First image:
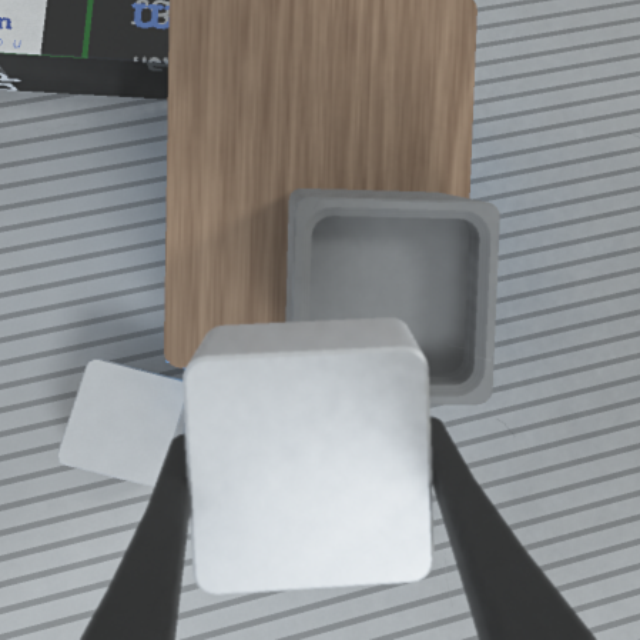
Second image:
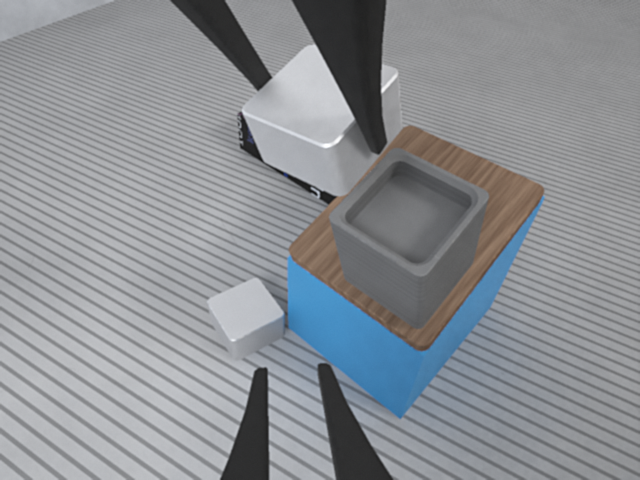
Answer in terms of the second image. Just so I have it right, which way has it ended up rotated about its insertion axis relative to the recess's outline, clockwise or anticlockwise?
Anticlockwise
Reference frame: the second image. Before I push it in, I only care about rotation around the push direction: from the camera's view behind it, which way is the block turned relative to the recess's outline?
Counterclockwise
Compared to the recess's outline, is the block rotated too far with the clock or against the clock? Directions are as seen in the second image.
against
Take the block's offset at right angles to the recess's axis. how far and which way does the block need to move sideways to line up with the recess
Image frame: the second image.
24.4 mm right
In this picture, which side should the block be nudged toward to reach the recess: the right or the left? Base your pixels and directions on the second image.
It should be nudged toward the right.
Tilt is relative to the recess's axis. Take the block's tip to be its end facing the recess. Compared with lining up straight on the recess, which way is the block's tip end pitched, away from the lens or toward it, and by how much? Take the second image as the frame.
Toward the lens, 2°
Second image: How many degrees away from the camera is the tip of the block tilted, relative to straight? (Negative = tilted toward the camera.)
-2°
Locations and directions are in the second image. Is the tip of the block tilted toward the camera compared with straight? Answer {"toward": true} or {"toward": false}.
{"toward": true}
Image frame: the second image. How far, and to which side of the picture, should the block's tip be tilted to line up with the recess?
2° to the left
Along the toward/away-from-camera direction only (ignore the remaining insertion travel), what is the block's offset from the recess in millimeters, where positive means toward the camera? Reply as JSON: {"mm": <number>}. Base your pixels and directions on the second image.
{"mm": -2.9}
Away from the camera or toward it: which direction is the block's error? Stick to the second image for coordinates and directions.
Away from the camera.
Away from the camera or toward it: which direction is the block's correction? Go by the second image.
Toward the camera.
